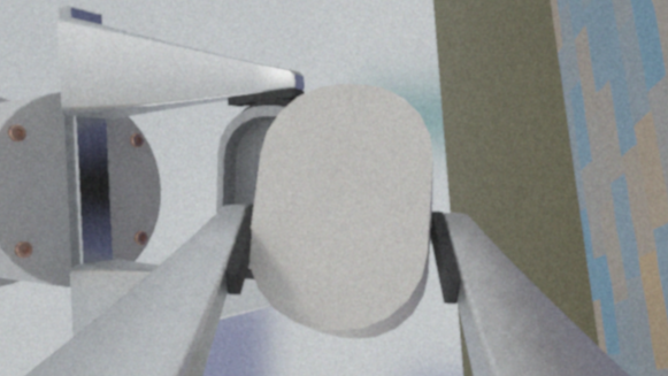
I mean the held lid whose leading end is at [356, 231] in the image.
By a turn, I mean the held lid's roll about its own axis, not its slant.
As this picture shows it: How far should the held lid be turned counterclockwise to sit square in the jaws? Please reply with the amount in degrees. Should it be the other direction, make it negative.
3
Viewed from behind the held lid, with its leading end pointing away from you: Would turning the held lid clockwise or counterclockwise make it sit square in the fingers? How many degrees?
counterclockwise, 3°
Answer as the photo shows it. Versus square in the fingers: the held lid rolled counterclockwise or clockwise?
clockwise
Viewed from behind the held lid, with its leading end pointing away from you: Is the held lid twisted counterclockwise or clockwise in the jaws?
clockwise
